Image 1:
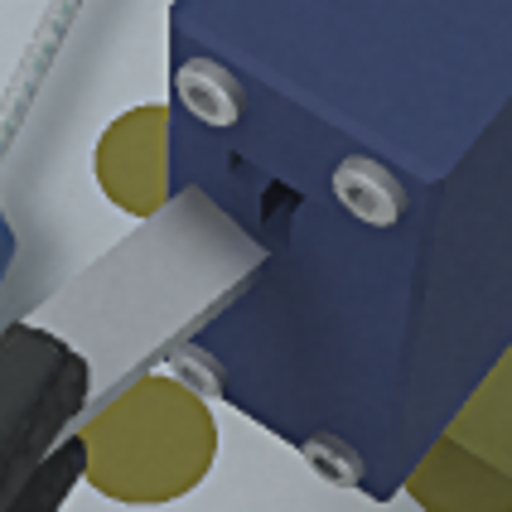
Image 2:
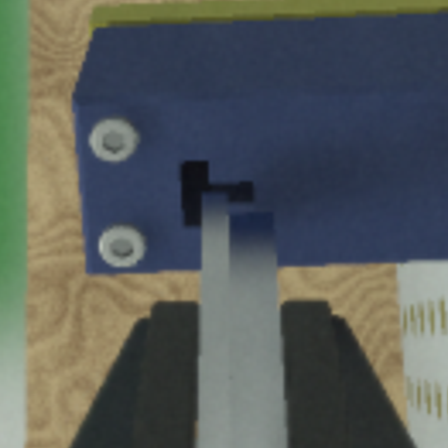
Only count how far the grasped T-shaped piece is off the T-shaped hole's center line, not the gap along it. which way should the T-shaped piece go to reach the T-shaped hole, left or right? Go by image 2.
left
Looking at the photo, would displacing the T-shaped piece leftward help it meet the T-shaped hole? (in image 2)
Yes
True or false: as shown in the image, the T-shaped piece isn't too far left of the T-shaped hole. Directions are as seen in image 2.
True
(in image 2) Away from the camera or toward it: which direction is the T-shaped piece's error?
Away from the camera.
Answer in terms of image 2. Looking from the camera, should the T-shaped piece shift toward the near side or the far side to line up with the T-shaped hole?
Near side
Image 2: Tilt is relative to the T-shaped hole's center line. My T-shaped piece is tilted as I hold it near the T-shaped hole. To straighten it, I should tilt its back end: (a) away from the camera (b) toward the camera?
b
